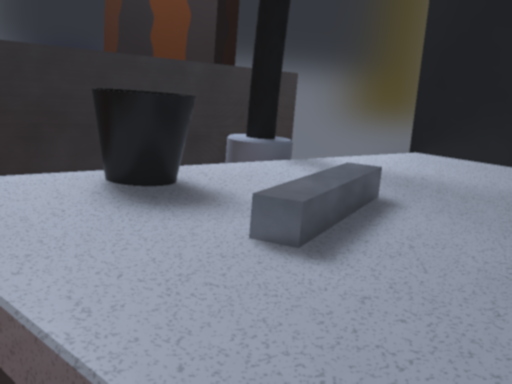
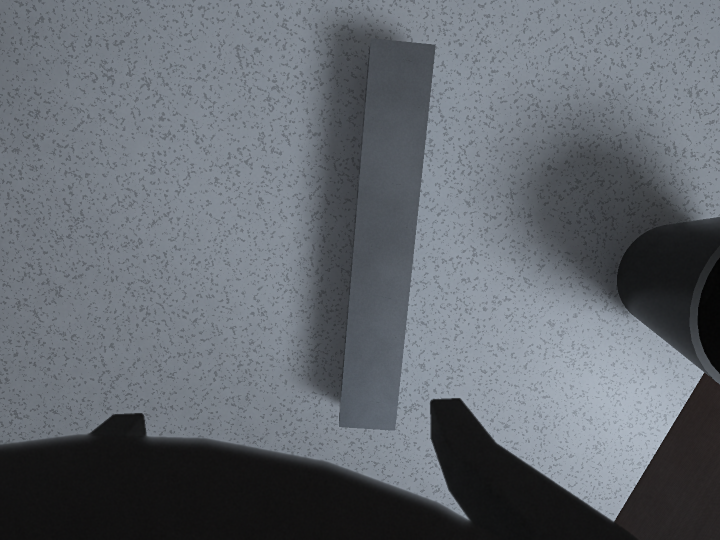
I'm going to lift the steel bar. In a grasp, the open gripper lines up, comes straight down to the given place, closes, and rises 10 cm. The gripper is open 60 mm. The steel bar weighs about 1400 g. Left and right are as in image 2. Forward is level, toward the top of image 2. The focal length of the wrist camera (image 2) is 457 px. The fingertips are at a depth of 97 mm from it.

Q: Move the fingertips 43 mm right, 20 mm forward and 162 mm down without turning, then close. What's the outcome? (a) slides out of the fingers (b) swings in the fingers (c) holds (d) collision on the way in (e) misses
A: c

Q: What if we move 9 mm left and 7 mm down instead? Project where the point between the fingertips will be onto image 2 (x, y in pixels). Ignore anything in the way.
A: [253, 411]

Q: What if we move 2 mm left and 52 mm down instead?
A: [302, 345]
